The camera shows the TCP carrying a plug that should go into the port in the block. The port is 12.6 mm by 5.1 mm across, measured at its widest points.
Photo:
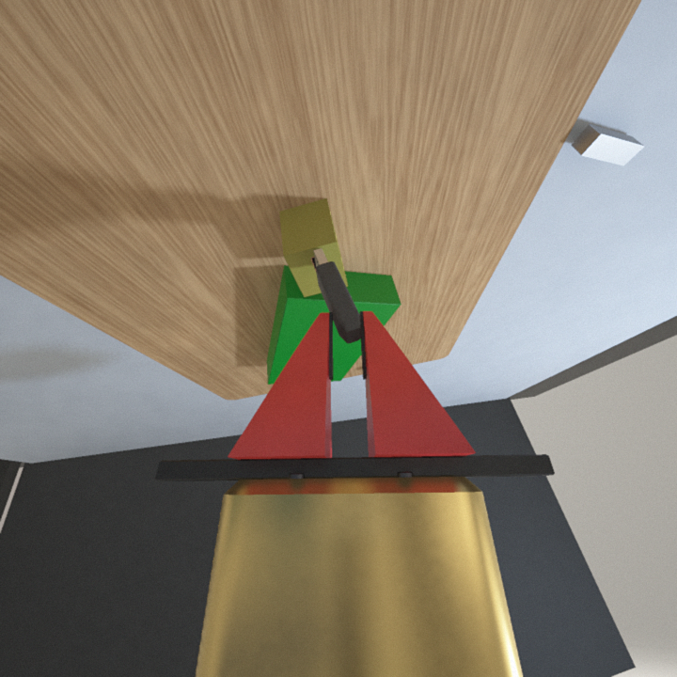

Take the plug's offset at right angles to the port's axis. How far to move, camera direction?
5.8 mm away from the camera.
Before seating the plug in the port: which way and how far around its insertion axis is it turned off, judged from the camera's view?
clockwise 8°
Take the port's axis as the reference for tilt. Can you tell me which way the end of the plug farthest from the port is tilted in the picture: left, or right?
Right
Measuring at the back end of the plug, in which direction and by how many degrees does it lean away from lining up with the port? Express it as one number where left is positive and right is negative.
-10°
